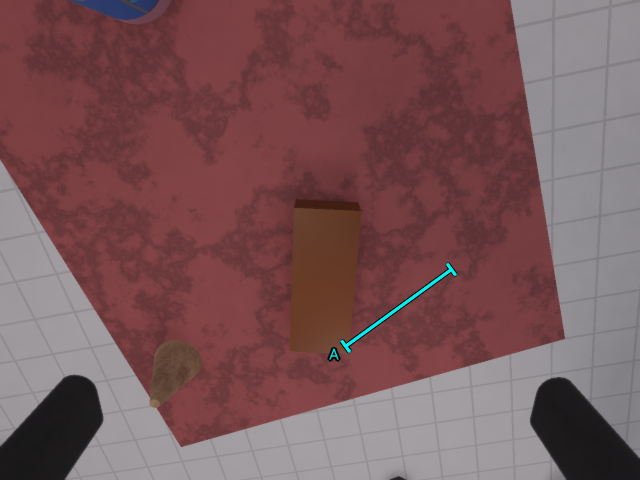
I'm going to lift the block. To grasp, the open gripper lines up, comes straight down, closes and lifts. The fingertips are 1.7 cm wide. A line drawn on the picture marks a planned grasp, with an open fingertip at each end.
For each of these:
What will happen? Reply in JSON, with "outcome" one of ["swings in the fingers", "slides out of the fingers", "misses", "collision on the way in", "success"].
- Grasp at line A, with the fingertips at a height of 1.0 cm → {"outcome": "collision on the way in"}
